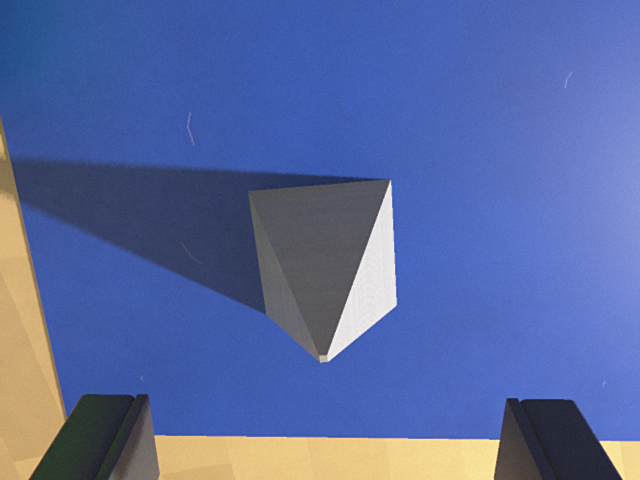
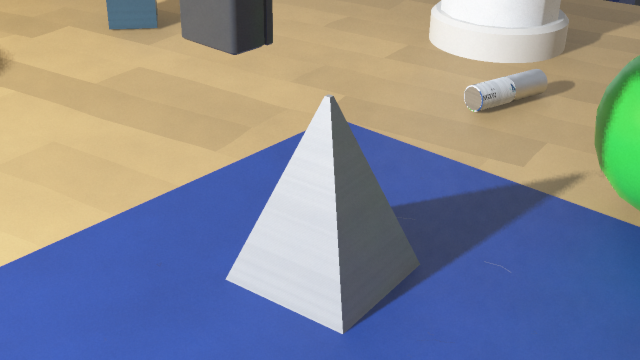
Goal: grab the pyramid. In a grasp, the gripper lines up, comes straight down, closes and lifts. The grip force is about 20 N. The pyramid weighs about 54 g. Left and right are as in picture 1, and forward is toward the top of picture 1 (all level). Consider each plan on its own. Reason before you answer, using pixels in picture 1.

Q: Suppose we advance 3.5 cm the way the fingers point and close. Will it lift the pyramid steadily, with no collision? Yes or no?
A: Open fingertips: (192, 341) and (462, 344)
Their height above the table: 6.2 cm
Way in: clear.
The fingers overlap it by 0.7 cm from their tips.
Width at the pads: 0.6 cm
Once gripped, the pads press on it about 20° from head-on.
Weight: about 54 g
Center of mass: (325, 271), 0.0 cm horizontally from the middle of where it's gripped
The pads can hold that.
Answer: Yes

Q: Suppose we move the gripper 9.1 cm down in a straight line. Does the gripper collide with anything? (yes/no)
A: Path of the gripper's tip: (326, 436) to (327, 255)
Height above the table: 9.7 cm to 0.5 cm
After 7.9 cm, the body of the gripper hits the pyramid at (327, 355).
Answer: yes

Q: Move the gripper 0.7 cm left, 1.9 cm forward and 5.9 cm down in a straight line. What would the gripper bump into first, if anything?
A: Path of the gripper's tip: (326, 436) to (302, 242)
Height above the table: 9.7 cm to 3.7 cm
Nothing is in the way.
Answer: Nothing

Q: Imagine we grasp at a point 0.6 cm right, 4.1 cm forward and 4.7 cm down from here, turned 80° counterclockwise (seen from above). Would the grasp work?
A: Open fingertips: (326, 302) and (381, 35)
Their height above the table: 5.0 cm
Way in: a finger hits the pyramid at (327, 354).
Answer: No.

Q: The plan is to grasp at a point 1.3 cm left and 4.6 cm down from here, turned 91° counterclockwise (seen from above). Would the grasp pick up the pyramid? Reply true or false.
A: Open fingertips: (276, 202) and (286, 422)
Their height above the table: 5.1 cm
Way in: clear.
The fingers overlap it by 1.6 cm from their tips.
Width at the pads: 1.3 cm
Once gripped, the pads press on it about 20° from head-on.
Weight: about 54 g
Center of mass: (325, 271), 0.4 cm horizontally from the middle of where it's gripped
The pads can hold that.
Answer: true
